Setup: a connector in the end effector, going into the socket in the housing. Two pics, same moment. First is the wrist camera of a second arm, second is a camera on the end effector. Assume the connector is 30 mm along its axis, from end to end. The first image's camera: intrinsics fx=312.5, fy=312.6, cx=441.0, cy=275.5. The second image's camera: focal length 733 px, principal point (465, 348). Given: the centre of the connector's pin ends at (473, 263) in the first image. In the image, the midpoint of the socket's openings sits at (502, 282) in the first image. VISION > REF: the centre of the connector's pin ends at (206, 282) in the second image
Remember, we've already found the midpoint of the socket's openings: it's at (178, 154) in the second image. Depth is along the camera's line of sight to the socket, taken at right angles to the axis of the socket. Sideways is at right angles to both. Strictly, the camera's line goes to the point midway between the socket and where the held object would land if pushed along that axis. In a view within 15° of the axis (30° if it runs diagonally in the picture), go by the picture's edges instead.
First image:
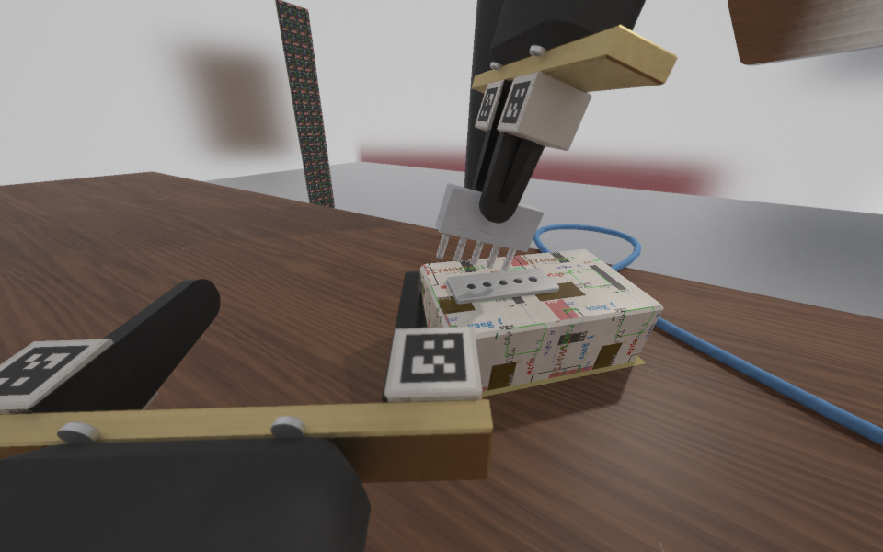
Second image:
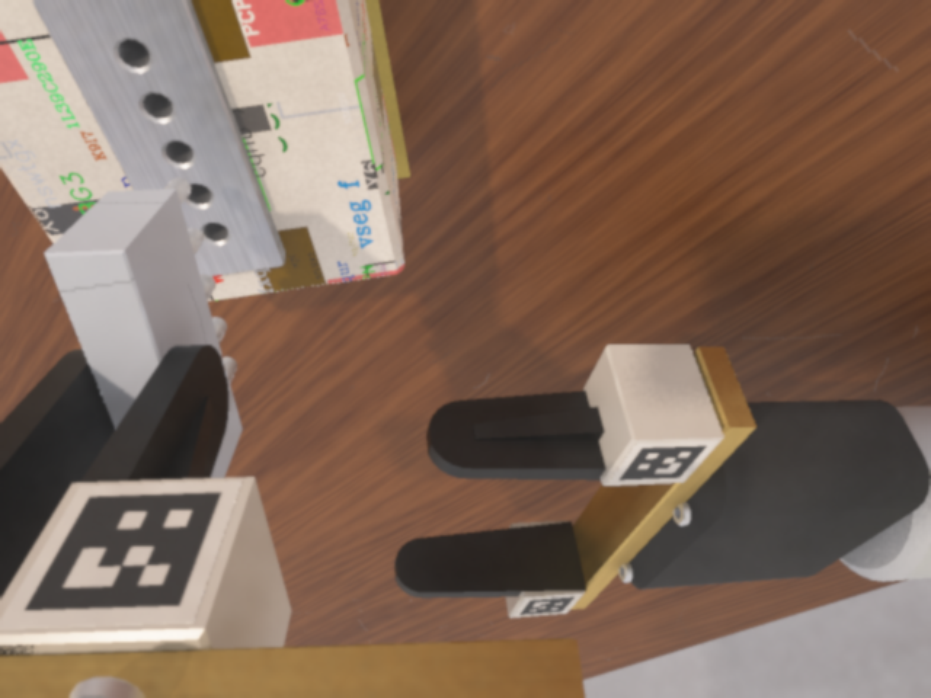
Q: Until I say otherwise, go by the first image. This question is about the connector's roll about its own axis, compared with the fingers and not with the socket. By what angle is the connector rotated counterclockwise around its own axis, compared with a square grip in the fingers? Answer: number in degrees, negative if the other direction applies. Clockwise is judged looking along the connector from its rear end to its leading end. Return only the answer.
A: 0

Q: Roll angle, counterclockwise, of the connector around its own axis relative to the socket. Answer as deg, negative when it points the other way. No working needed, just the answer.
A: -4

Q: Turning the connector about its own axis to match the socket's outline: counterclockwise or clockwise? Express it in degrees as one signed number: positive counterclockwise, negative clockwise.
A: +4

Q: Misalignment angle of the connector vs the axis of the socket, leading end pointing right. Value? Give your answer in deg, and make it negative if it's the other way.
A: -12

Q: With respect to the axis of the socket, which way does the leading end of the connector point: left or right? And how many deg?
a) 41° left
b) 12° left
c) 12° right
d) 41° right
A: b

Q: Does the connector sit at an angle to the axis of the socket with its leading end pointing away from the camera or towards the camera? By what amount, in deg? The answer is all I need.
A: 11° towards

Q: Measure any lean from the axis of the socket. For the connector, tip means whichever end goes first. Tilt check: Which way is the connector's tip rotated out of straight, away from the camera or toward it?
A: The tip is rotated 11° toward the camera.

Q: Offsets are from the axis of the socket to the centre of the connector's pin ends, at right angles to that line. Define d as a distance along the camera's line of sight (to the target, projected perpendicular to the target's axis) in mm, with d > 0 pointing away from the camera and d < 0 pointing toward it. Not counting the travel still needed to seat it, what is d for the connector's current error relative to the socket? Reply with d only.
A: -6.9
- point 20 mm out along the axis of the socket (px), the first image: (509, 244)
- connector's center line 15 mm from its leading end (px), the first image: (484, 232)
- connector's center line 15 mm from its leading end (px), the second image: (175, 333)
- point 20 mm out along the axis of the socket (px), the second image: (157, 239)
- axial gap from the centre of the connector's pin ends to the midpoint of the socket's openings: 11.7 mm
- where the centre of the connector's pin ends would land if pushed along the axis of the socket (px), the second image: (214, 235)
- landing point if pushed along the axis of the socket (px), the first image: (470, 285)

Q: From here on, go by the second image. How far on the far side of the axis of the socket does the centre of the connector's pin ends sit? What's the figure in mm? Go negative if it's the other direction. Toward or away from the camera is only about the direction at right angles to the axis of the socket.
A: +14.3

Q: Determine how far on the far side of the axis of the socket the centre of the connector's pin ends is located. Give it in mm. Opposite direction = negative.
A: +14.3
